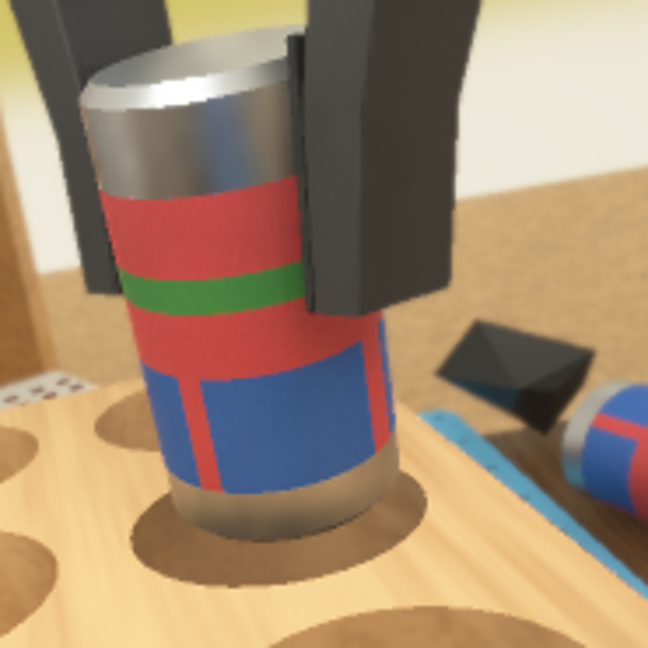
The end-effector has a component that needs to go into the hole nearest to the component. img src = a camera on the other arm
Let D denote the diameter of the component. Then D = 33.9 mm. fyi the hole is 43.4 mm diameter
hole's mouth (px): (276, 513)
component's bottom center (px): (286, 486)
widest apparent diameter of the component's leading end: 201 px
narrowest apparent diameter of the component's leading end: 100 px
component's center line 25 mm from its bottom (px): (259, 331)
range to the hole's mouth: 15.9 cm
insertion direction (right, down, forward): [0.16, 0.90, 0.40]
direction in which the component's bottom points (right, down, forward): [0.19, 0.85, 0.50]
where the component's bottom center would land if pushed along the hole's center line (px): (288, 497)
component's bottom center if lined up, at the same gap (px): (274, 501)

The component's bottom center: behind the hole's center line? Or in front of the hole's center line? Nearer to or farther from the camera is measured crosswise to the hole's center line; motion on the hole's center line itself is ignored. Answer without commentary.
behind

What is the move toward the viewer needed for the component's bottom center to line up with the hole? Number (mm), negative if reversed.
5.1

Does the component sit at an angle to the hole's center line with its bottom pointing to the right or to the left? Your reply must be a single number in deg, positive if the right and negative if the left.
1

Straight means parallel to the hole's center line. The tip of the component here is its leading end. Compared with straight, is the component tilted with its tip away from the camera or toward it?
It's tilted with its tip away from the camera.

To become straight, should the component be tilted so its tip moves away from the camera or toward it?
It should be tilted so its tip moves toward the camera.

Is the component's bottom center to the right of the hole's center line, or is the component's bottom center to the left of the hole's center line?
right

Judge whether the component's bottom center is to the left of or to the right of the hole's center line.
right
